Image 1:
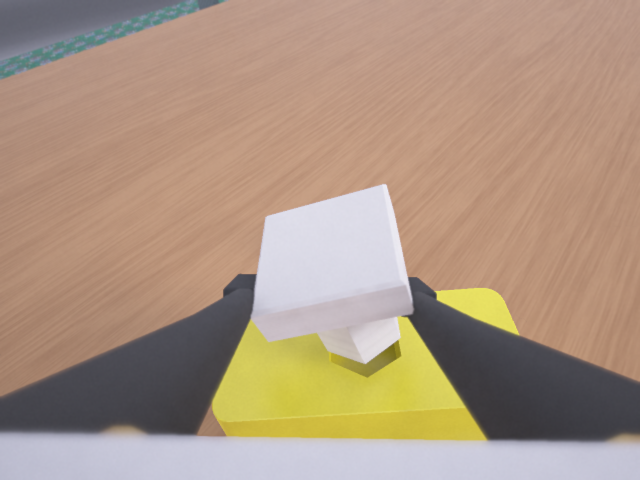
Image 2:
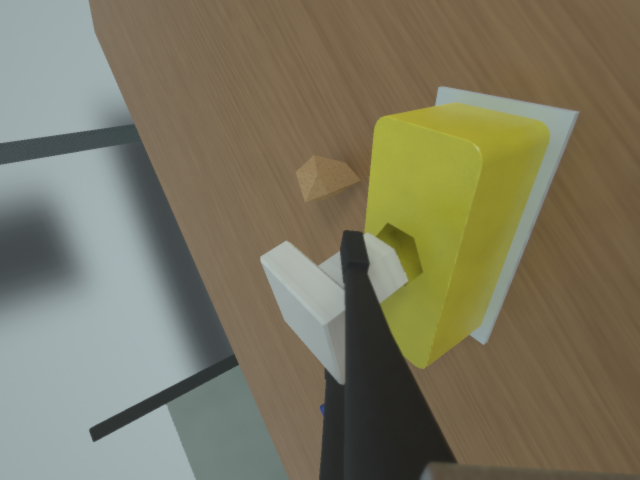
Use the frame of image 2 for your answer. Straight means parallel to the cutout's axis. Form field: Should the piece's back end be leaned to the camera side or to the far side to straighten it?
The back end should be leaned 10° to the camera side.

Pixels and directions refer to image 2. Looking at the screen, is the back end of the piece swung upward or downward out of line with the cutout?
downward
